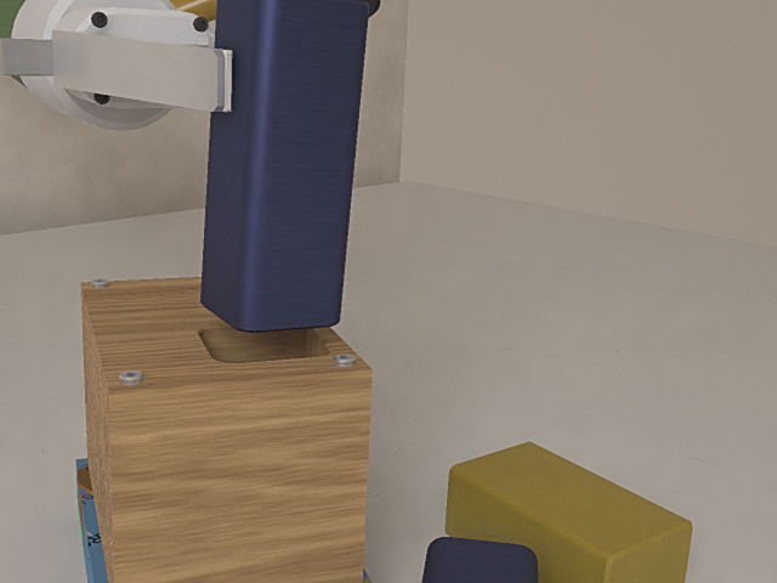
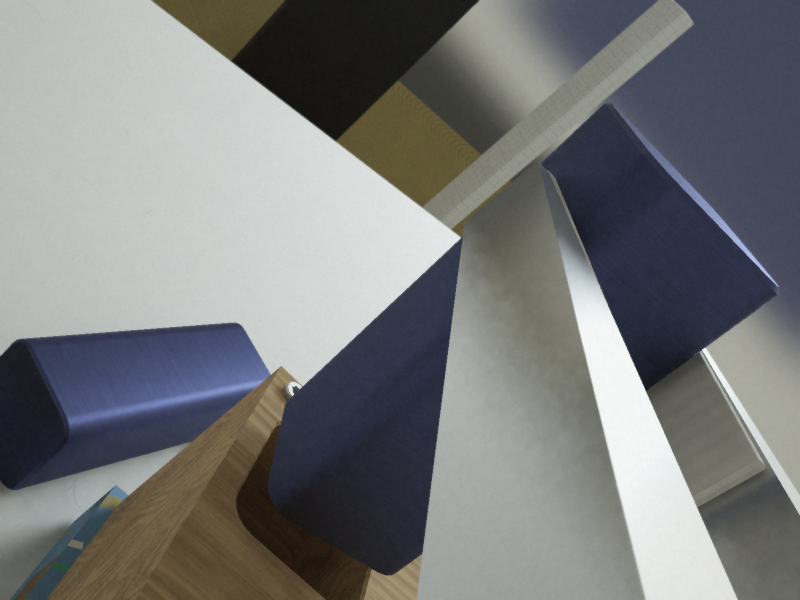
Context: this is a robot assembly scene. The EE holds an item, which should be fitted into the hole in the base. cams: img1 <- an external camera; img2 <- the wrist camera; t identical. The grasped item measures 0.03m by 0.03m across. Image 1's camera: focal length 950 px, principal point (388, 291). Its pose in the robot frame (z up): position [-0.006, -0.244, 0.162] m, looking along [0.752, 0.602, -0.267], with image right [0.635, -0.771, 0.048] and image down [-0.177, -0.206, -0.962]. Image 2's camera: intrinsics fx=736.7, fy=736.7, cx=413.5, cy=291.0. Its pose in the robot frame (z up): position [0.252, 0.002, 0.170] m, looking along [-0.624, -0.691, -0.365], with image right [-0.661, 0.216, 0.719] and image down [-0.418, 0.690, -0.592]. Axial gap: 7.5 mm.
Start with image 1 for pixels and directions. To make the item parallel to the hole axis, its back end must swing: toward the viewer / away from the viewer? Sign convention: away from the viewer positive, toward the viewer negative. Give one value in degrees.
-1
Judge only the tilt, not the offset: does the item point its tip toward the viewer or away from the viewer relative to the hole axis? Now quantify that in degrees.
1 degree toward
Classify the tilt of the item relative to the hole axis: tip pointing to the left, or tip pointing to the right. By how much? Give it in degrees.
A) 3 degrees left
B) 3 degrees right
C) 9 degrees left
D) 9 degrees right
A
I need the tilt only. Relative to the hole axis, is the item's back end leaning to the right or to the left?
Right
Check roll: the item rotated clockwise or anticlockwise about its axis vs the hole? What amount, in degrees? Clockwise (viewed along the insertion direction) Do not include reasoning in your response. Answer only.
11 degrees anticlockwise
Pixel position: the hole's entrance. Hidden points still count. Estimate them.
(263, 340)
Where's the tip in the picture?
(269, 313)
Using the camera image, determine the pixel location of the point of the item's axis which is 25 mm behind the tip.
(276, 220)
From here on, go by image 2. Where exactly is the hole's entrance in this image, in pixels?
(316, 509)
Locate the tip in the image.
(339, 483)
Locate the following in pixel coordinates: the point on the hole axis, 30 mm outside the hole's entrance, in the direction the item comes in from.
(431, 427)
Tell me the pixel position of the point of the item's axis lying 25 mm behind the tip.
(431, 407)
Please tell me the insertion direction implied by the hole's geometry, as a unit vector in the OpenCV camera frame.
[-0.72, 0.59, 0.37]
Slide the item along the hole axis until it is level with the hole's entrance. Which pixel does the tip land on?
(312, 503)
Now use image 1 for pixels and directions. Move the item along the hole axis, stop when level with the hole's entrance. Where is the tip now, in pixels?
(269, 340)
